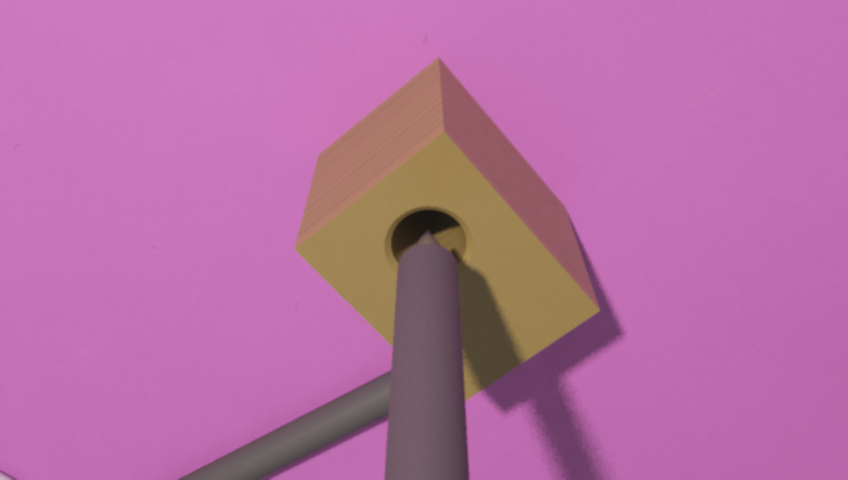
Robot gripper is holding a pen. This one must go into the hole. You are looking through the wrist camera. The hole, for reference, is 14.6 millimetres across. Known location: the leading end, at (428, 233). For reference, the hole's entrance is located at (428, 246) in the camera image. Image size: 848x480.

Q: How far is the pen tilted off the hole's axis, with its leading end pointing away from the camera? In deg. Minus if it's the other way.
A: -1

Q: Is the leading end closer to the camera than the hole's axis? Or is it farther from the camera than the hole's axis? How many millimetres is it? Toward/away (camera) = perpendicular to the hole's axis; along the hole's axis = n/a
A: closer, 6.4 mm

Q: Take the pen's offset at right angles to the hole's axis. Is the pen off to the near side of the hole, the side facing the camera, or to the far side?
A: near

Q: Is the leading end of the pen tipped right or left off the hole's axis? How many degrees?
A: right, 1 degree

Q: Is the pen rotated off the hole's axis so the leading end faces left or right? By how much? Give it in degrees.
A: right, 1 degree
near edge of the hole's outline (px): (428, 212)
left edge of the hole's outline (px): (390, 247)
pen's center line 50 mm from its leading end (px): (427, 402)
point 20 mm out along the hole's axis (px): (430, 299)
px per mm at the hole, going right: 5.2
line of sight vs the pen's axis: 27 degrees
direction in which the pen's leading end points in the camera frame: [0.00, -0.45, 0.89]
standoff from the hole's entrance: 7.1 mm
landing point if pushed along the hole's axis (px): (427, 216)
